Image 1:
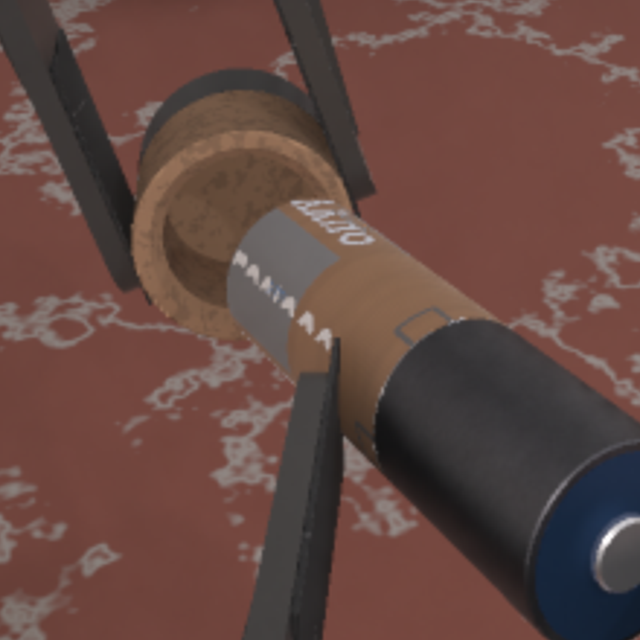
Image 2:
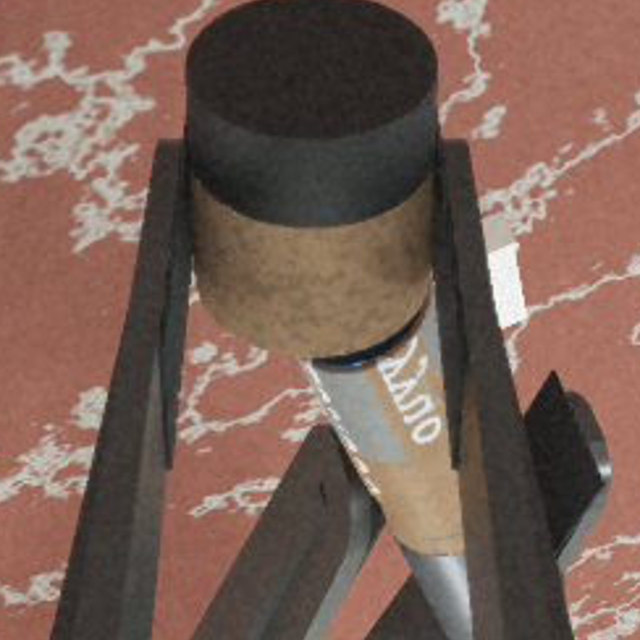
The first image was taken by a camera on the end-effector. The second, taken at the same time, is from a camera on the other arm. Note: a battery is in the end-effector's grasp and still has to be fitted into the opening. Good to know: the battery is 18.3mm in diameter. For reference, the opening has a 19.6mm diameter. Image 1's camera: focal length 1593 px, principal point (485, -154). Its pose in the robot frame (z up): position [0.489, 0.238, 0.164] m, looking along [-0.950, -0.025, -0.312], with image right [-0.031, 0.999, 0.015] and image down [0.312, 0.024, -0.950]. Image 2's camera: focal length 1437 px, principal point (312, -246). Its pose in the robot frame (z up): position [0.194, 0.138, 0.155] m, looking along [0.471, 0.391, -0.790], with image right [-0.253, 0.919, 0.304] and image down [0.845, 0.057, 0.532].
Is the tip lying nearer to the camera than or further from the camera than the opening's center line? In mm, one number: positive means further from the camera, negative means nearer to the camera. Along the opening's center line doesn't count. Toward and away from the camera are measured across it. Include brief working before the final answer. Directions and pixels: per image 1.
Image 1: tip at (298, 273), opening at (244, 237)
Image 2: tip at (356, 302), opening at (312, 269)
Let g be the gap along the axis, d the offset away from image 1's camera, and s the offset to the right in image 1
s ≈ 5.8 mm
In image 1 it looks 4.8 mm out along the axis: 0.36 g + 0.93 d - 0.04 s = 4.8
In image 2 it looks 3.8 mm out along the axis: 0.73 g - 0.66 d - 0.15 s = 3.8
Solving: g = 8.4 mm, d = 2.2 mm
Answer: 2.2
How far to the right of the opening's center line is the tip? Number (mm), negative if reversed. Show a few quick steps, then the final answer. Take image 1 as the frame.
Tip at (298, 273), opening at (244, 237)
Gap along the axis ≈ 8.3 mm
Pushed straight in, it lands at (294, 246)
Its miss has a component of 48.2 px to the right
Scale that way ≈ 8.32 px/mm
Offset = 48.2 / 8.32 = 5.8 mm
Answer: 5.8
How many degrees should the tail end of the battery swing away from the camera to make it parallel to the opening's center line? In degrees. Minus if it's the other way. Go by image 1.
-2
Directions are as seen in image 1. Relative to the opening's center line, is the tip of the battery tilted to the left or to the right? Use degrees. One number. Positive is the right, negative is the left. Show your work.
Tip at (298, 273)
50 mm back along its center line: (524, 466)
If it were straight, that would be at (337, 500)
The difference has a component of 192.8 px to the right
At about 11.31 px/mm, that's 192.8 / 11.31 = 17.0 mm
Its tail end leans asin(17.0 / 50) = 20° that way, so its tip points to the left
Answer: -20
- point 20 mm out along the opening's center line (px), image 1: (250, 306)
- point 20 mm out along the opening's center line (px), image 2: (313, 399)
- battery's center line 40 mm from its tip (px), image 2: (451, 495)
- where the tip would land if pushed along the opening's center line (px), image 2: (357, 247)
